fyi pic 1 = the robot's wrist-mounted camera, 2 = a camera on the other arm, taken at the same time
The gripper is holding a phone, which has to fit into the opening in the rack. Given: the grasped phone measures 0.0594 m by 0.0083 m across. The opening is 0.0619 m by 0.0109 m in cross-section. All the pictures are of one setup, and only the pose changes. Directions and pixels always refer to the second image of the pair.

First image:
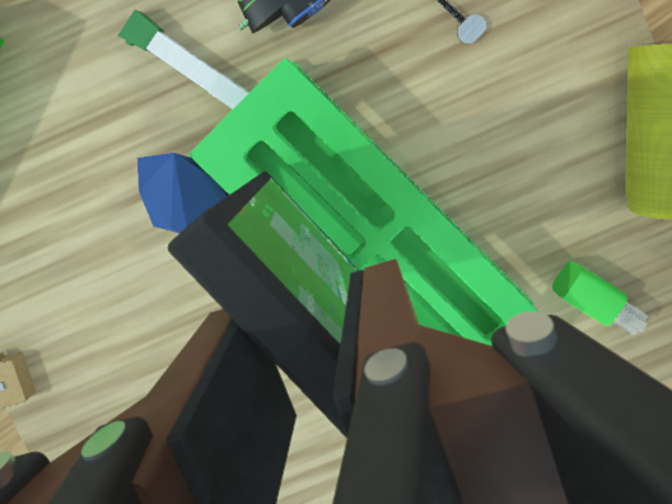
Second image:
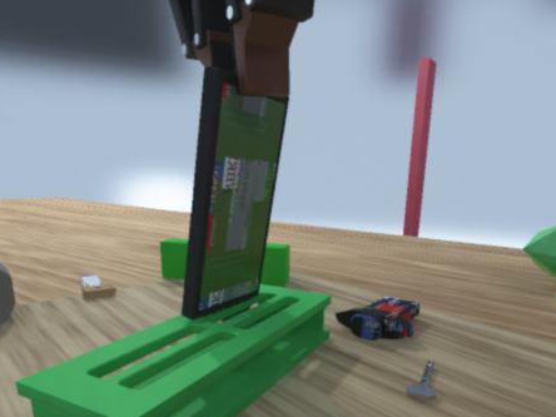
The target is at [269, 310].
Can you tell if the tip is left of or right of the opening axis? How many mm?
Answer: Left, 25.5 mm

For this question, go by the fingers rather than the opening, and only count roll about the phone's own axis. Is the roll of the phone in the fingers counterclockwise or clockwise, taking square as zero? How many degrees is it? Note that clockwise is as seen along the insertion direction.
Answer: Counterclockwise, 24°

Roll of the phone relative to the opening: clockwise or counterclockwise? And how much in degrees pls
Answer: Clockwise, 2°

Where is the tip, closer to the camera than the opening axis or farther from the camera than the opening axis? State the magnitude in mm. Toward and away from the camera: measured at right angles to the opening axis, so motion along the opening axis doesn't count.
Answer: Farther, 6.5 mm

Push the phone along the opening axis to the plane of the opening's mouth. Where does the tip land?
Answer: [223, 307]

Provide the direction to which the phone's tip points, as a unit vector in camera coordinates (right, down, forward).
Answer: [-0.18, 0.93, 0.33]

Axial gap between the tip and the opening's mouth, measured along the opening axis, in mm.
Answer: 1.5 mm

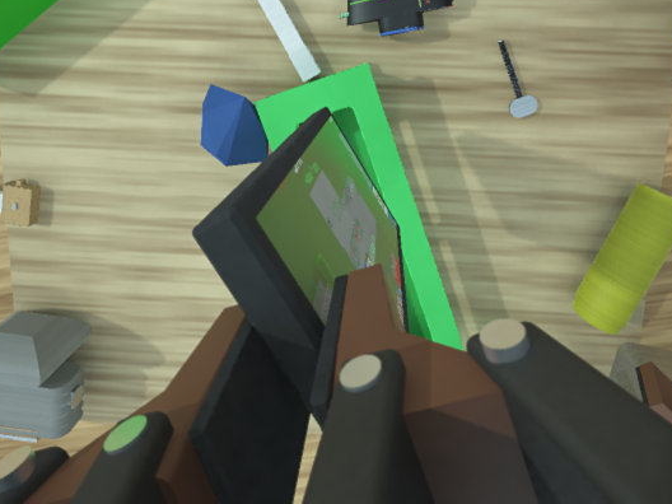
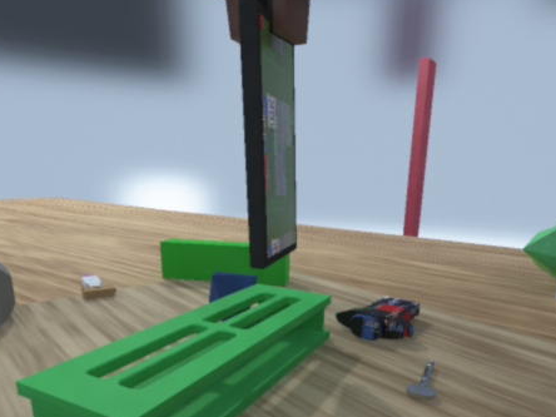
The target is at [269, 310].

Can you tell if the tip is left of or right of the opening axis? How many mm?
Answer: Right, 3.7 mm

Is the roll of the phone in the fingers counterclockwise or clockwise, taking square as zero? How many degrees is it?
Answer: Counterclockwise, 12°

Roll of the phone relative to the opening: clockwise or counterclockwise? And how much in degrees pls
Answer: Counterclockwise, 12°

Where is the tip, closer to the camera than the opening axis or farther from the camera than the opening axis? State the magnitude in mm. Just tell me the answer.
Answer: Farther, 6.2 mm

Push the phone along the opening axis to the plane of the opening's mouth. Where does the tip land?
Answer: [275, 307]

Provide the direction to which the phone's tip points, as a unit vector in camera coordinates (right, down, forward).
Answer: [0.01, 0.96, 0.28]

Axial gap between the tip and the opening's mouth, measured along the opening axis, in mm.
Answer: 28.9 mm
